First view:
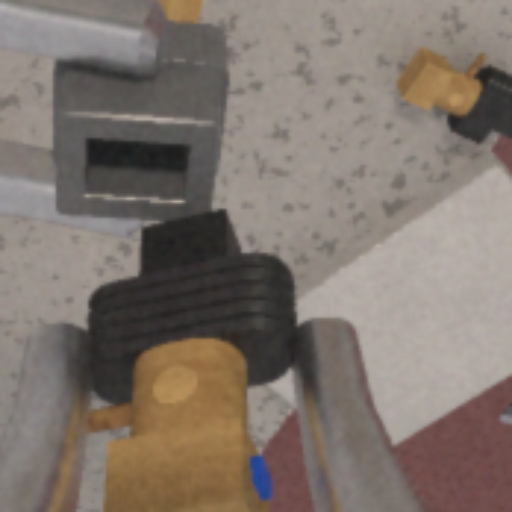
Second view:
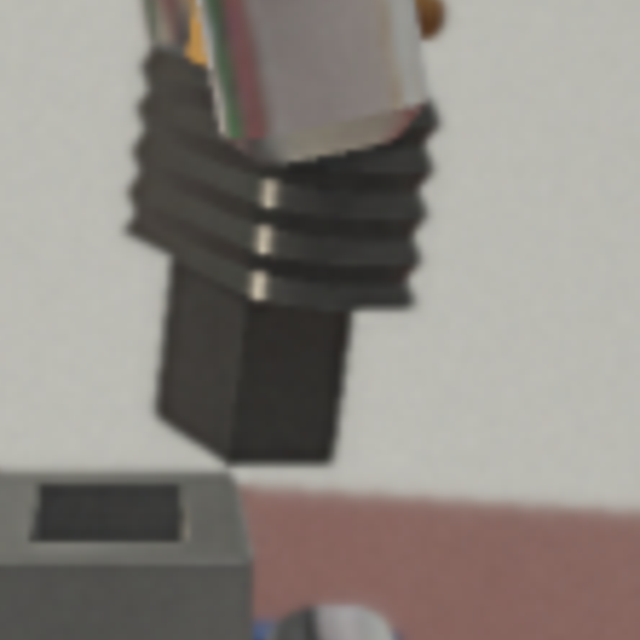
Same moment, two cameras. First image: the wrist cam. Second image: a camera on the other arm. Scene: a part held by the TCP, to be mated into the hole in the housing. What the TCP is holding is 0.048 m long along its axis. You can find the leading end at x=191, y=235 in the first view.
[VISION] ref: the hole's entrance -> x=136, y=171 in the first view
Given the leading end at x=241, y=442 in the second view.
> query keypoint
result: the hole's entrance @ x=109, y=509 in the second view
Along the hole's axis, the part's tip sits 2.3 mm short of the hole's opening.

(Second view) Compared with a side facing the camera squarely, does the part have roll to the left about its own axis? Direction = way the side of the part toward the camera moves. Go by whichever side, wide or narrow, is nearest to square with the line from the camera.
no
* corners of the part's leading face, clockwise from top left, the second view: x=155, y=420, x=253, y=420, x=330, y=466, x=228, y=467

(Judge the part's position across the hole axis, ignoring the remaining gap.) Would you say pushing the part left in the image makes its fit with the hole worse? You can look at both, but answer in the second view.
No

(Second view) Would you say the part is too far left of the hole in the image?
No
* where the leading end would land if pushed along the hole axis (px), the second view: x=240, y=476

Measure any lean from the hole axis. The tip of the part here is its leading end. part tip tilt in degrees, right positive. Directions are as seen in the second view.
-5.8

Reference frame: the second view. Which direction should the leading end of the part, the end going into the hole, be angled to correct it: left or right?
right
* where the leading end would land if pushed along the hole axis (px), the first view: x=191, y=225

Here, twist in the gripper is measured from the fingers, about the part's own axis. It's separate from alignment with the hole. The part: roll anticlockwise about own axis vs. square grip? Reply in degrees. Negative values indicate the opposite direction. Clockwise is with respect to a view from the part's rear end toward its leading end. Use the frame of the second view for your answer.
16.7

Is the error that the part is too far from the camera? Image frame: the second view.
Yes
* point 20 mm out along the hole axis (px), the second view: x=109, y=187
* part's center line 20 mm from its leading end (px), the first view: x=190, y=345
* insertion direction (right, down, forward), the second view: [0.00, 0.97, 0.25]

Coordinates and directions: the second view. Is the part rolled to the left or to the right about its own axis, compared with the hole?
right
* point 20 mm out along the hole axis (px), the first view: x=132, y=265
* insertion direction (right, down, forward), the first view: [-0.03, -0.63, 0.78]
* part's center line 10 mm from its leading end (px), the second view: x=259, y=291

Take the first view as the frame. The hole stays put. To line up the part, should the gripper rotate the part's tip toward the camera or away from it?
Rotate the tip 5.8° away from the camera.

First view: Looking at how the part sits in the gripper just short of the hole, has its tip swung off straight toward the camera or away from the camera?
Its tip has swung 5.8° toward the camera.
